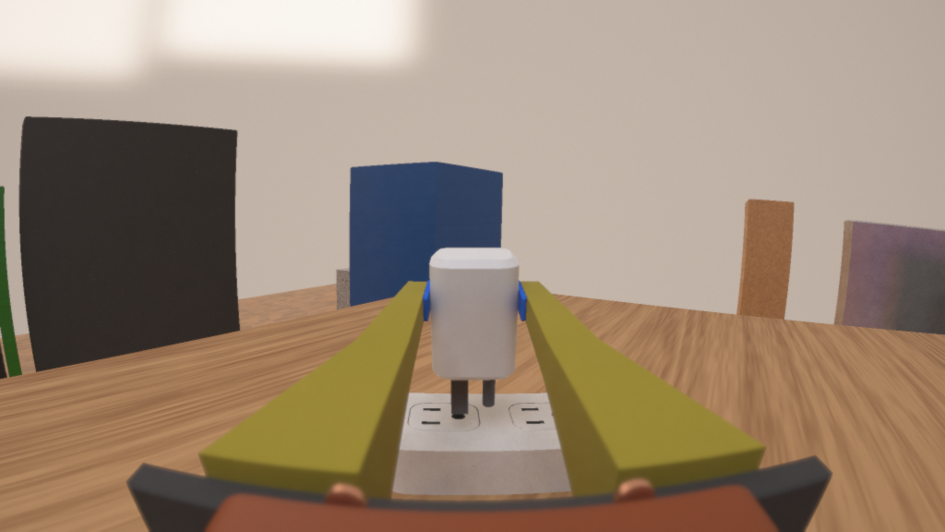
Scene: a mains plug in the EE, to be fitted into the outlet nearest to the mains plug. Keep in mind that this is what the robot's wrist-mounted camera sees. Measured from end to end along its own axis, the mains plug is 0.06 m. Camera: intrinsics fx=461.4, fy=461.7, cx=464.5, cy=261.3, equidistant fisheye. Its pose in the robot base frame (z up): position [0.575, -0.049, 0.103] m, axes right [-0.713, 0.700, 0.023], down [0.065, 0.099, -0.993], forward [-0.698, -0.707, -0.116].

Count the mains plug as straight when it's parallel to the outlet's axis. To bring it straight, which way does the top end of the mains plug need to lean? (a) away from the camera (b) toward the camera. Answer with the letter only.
a
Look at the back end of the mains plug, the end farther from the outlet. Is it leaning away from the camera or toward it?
Toward it
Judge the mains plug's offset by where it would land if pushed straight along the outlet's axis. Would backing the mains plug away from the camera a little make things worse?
No
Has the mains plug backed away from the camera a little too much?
No
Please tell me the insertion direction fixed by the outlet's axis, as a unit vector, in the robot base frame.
[0.00, 0.00, -1.00]
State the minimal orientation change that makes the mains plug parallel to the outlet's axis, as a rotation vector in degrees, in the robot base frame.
[4, -6, 0]
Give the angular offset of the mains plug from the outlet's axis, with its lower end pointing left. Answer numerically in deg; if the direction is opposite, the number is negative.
-1
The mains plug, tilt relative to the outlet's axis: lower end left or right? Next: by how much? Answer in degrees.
1° right
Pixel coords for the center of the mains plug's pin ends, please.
(473,405)
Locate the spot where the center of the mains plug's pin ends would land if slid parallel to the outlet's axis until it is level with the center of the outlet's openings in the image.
(472,425)
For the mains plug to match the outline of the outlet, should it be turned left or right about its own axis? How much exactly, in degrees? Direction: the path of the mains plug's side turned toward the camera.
2° right
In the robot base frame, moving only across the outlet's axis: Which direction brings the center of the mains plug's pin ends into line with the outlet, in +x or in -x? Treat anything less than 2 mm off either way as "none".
+x
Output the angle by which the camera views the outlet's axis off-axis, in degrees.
64
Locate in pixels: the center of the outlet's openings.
(443,416)
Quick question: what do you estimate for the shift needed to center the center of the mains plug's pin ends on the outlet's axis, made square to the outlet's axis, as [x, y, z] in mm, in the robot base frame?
[2.7, -13.7, 0.0]
